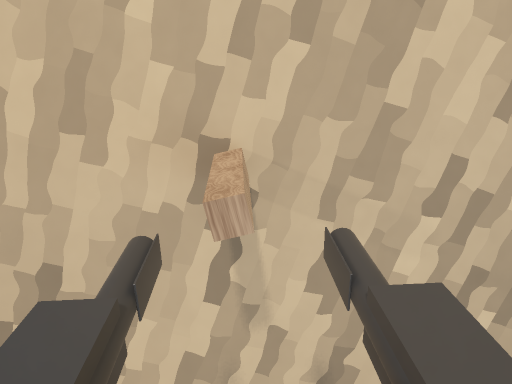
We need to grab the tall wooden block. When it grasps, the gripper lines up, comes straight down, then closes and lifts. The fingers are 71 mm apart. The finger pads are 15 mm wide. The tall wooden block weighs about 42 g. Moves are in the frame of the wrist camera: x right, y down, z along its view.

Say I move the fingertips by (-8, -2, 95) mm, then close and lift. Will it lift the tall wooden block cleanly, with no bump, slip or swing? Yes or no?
No

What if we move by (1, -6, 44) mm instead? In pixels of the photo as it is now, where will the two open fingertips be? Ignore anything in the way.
(183, 225) and (310, 220)

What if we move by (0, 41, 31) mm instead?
(176, 317) and (312, 311)

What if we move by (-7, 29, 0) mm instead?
(144, 315) and (308, 307)

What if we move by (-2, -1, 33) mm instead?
(173, 236) and (307, 231)

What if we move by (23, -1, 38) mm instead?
(222, 235) and (353, 229)

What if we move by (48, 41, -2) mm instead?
(273, 345) and (436, 336)

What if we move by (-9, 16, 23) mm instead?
(153, 273) and (296, 266)
